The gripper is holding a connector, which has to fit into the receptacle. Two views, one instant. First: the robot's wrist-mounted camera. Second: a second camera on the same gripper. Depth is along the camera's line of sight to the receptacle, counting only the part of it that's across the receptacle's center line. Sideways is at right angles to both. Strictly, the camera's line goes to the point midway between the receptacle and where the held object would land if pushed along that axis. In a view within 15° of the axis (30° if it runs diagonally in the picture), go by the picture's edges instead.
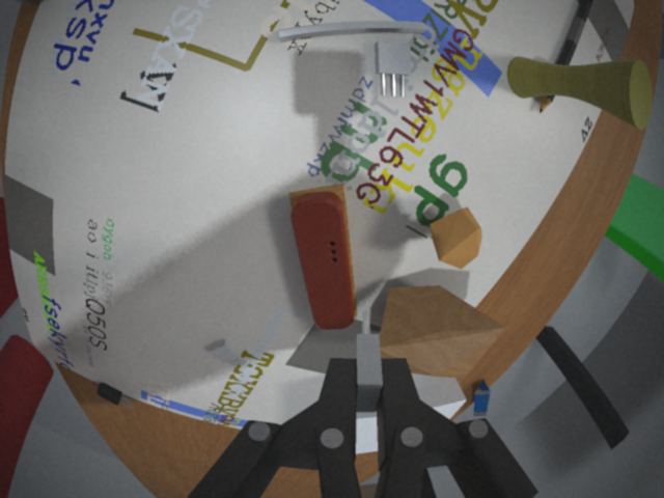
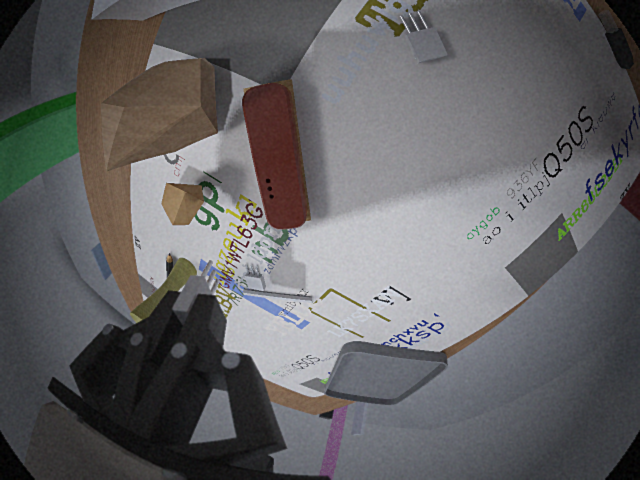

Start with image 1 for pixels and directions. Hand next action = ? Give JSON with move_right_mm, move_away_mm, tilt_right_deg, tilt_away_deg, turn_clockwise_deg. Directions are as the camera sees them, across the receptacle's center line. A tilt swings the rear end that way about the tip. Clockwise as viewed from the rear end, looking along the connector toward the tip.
{"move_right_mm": -13.3, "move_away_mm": 10.8, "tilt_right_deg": 0, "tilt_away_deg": 0, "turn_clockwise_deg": -6}
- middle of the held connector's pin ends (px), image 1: (364, 323)
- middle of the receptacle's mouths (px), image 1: (333, 252)
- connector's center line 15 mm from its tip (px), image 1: (366, 361)
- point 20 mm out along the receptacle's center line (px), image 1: (331, 275)
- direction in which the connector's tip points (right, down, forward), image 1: [0.07, -0.54, 0.84]
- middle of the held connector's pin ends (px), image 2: (214, 271)
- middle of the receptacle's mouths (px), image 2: (269, 189)
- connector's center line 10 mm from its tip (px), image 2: (205, 288)
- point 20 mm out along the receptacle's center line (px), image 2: (262, 203)
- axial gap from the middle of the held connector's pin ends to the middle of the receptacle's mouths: 60.8 mm
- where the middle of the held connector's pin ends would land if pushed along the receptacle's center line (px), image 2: (250, 205)
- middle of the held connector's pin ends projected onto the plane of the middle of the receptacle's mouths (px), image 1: (359, 234)
